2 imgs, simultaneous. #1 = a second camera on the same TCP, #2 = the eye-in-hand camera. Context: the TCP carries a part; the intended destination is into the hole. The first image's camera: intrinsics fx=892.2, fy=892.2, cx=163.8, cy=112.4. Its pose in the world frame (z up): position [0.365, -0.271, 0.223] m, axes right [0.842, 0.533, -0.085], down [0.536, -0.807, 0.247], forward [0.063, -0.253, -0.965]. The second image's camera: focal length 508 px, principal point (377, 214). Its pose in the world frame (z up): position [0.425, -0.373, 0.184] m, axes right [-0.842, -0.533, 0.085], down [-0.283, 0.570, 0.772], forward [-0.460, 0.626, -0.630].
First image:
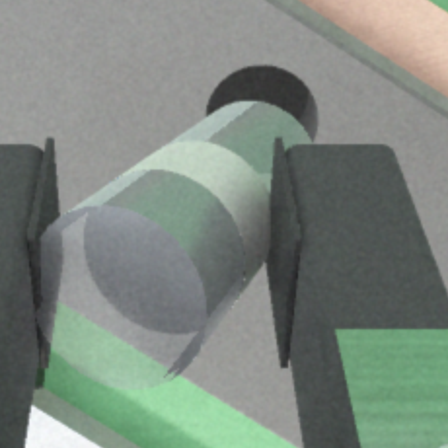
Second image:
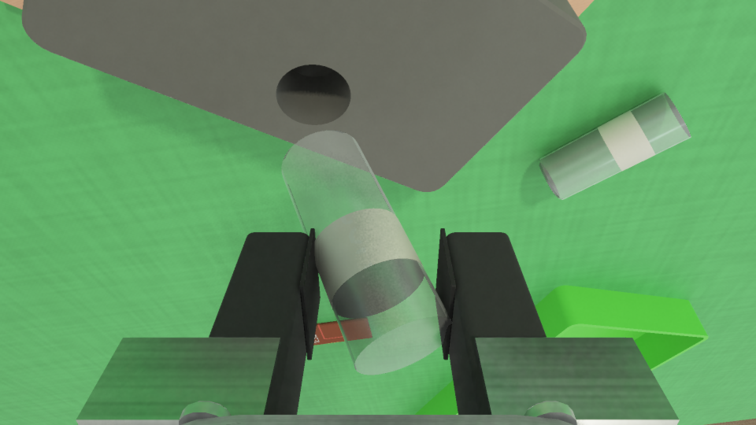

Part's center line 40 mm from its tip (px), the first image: (146, 267)
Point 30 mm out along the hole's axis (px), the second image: (314, 183)
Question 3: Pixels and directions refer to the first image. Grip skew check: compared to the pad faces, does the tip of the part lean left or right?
Right
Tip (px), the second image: (320, 159)
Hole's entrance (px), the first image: (261, 120)
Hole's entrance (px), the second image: (313, 96)
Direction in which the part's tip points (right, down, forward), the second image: [-0.37, -0.73, 0.58]
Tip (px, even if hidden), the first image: (255, 162)
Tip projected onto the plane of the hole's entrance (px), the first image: (253, 121)
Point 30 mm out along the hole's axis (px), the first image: (265, 177)
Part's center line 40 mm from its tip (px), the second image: (387, 308)
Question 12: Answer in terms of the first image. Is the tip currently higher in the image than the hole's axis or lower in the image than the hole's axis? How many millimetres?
0 mm
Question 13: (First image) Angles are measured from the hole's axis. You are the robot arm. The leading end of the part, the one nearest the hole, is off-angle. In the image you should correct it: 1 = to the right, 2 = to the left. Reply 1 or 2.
2
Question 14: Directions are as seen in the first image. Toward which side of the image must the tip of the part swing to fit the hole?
Left
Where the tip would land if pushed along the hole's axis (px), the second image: (318, 95)
